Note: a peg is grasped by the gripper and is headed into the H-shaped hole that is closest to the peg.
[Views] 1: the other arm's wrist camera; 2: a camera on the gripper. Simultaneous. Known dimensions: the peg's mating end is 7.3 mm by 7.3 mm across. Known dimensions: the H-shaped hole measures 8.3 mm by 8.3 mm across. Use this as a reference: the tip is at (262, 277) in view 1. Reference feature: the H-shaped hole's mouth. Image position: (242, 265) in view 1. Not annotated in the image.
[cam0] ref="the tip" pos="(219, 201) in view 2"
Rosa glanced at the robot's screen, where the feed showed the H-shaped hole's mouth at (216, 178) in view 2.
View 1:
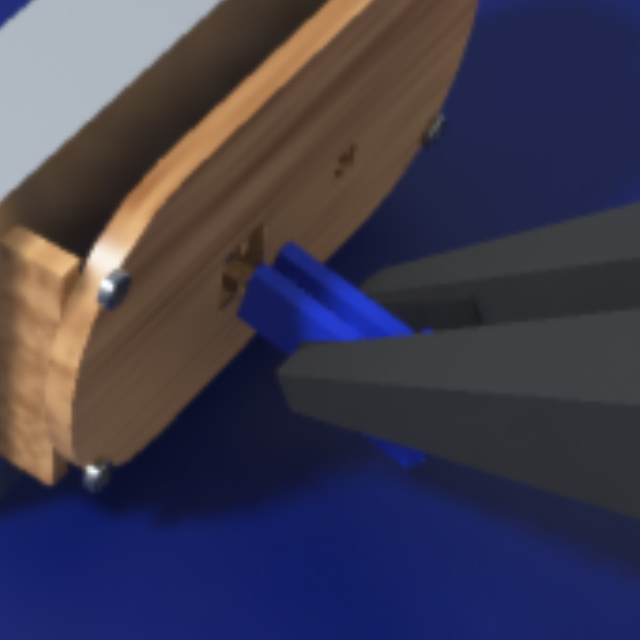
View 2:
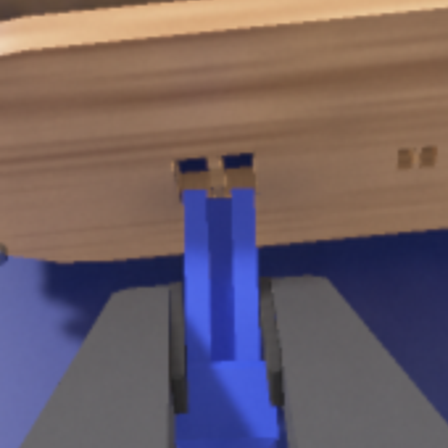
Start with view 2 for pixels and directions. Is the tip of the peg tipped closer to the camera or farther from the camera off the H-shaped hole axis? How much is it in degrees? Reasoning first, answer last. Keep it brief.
Tip at (219, 201)
20 mm back along its center line: (224, 384)
If it were straight, that would be at (233, 376)
The difference has a component of 9.9 px farther from the camera
At about 3.62 px/mm, that's 9.9 / 3.62 = 2.7 mm
Its back end leans asin(2.7 / 20) = 8° that way, so its tip points closer to the camera
Final answer: 8° closer

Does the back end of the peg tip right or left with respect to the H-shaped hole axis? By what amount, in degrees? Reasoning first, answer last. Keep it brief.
Tip at (219, 201)
20 mm back along its center line: (224, 384)
If it were straight, that would be at (233, 376)
The difference has a component of 9.3 px left
At about 9.87 px/mm, that's 9.3 / 9.87 = 0.9 mm
Its back end leans asin(0.9 / 20) = 3° that way, so its tip points right
Final answer: 3° left

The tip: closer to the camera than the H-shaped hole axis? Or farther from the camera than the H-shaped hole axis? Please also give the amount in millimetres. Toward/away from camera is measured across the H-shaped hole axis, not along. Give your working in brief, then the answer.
View 2: tip at (219, 201), H-shaped hole at (216, 178)
View 1: tip at (262, 277), H-shaped hole at (242, 265)
Let g be the gap along the axis, d the offset away from view 2's camera, and s the offset to the right in view 2
s ≈ 0.2 mm
In view 2 it looks 2.5 mm out along the axis: 0.86 g + 0.52 d = 2.5
In view 1 it looks 0.1 mm across the axis (down is positive): 0.7 d - 0.72 s = 0.1
Solving: g = 2.7 mm, d = 0.3 mm
Final answer: 0.3 mm farther
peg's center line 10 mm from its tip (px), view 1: (330, 328)
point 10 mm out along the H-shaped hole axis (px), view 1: (315, 305)
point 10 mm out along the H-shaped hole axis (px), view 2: (222, 261)
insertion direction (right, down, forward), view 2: [-0.08, -0.93, 0.35]
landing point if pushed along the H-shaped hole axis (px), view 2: (218, 179)
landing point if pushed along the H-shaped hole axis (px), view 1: (243, 267)

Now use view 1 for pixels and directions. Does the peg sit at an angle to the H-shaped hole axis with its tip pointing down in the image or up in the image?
up
